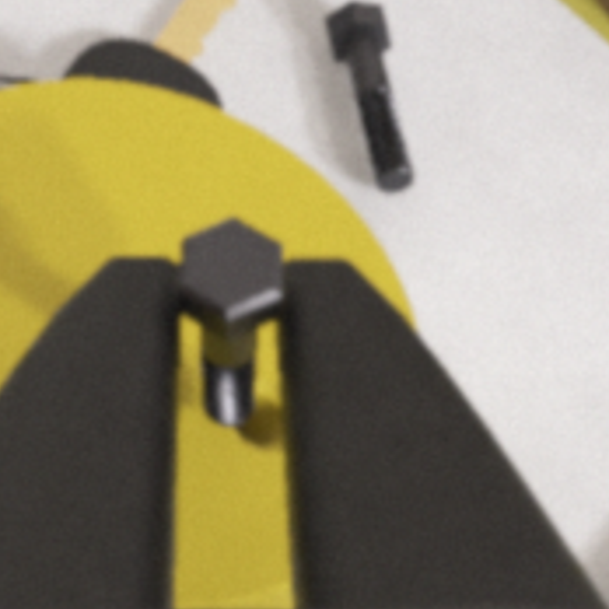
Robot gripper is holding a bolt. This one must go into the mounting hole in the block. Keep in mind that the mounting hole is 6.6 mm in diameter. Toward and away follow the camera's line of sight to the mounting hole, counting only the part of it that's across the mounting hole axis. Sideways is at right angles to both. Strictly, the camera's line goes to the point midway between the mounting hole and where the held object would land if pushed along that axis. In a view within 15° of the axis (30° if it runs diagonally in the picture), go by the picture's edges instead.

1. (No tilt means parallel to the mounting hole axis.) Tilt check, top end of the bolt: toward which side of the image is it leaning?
Left

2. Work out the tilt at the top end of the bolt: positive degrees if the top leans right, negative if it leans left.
-11.5°

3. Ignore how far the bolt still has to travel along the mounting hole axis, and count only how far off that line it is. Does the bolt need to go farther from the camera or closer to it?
Farther from the camera, by 3.3 mm.

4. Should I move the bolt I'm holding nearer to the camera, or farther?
I should move it farther.

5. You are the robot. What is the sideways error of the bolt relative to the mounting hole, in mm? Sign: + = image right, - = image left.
-3.8 mm

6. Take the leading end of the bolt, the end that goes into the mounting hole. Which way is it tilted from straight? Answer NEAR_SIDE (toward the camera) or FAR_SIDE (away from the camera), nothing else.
FAR_SIDE

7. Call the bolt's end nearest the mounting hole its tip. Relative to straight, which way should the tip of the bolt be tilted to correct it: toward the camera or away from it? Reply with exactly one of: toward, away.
toward
